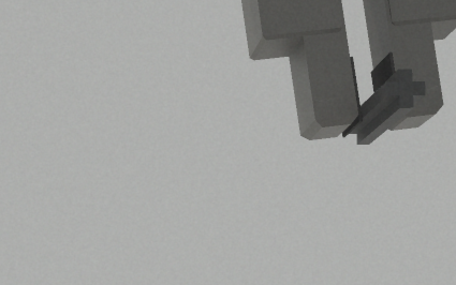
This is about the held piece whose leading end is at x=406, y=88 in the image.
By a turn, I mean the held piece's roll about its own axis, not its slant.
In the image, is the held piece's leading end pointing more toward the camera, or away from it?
Toward
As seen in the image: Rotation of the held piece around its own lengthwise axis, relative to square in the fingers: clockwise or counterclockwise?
Clockwise
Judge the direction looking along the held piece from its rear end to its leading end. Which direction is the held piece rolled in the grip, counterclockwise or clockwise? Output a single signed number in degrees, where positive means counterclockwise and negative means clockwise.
6.2
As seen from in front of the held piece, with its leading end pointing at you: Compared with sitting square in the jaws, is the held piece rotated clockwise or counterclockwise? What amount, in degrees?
6.2° clockwise
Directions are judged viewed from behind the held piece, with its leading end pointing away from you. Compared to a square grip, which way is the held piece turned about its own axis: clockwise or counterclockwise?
Counterclockwise
